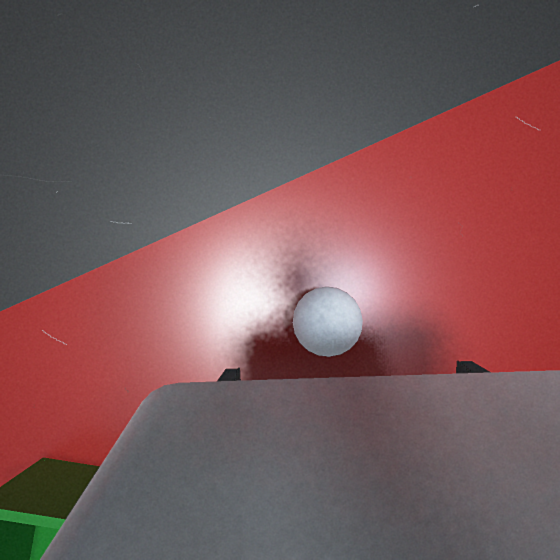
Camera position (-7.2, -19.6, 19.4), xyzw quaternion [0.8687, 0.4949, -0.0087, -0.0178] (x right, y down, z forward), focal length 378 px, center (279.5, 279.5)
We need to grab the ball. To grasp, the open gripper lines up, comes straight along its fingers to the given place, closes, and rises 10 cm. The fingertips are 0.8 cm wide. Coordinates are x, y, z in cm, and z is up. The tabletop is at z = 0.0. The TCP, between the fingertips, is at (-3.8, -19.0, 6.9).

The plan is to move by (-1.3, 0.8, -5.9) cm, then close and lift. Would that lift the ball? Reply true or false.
true

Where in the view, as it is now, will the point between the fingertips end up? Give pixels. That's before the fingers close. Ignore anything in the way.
(325, 317)
